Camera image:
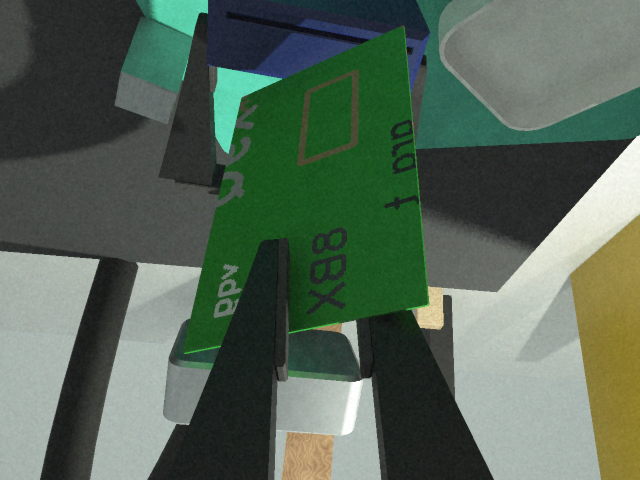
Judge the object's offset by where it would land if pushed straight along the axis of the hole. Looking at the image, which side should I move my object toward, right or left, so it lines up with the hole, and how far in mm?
Right, 1 mm
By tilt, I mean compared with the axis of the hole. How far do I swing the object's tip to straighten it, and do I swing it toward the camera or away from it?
12°, away from the camera
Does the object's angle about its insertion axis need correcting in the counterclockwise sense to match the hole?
No.
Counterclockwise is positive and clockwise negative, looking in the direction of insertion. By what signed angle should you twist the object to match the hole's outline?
-38°
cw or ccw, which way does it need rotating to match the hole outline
cw
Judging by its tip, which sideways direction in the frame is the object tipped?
Right
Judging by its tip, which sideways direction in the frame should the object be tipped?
Left
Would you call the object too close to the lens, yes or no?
No
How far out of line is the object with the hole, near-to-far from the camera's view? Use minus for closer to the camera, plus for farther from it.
+7 mm
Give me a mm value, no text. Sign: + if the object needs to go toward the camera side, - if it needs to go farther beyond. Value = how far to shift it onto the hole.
7
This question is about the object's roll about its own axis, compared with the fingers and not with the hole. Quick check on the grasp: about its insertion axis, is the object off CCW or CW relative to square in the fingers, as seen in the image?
CCW
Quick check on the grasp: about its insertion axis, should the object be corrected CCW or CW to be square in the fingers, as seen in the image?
CW
